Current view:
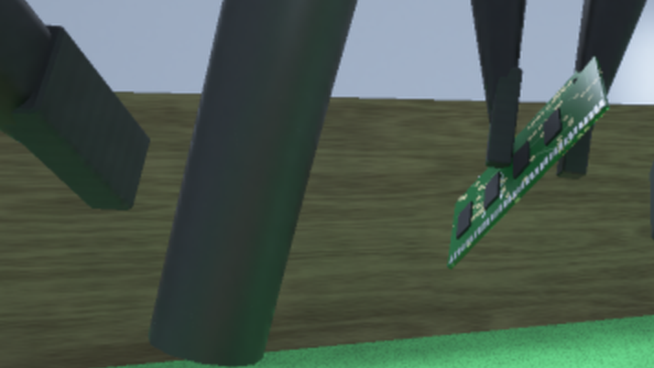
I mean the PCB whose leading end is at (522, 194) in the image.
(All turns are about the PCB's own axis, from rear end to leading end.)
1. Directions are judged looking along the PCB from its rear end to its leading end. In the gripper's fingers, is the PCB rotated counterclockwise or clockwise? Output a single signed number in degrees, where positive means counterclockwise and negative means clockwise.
32

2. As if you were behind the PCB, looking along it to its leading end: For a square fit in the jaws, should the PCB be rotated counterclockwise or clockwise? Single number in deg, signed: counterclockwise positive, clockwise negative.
-32
